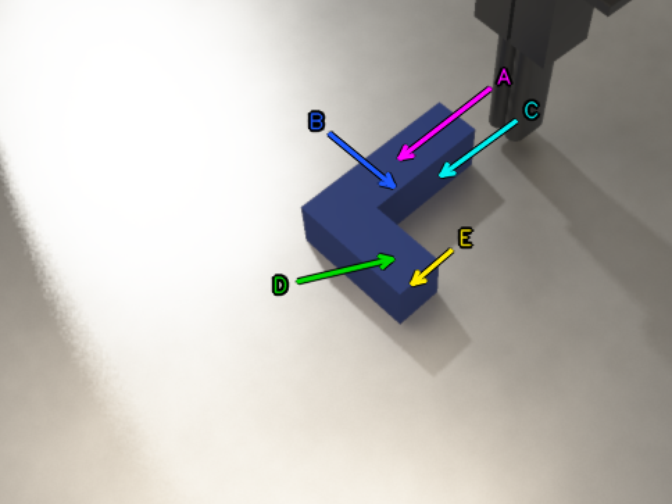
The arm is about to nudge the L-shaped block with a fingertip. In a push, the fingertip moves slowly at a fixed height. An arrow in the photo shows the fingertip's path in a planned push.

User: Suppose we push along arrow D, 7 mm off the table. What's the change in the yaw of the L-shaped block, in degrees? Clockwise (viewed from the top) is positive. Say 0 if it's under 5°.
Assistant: -17
